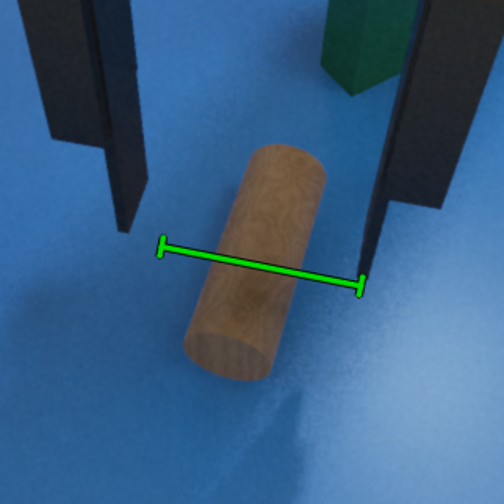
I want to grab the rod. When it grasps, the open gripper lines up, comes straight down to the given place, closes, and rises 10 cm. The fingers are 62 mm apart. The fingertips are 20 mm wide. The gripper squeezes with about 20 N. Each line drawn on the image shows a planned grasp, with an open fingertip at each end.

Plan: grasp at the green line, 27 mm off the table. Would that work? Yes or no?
No
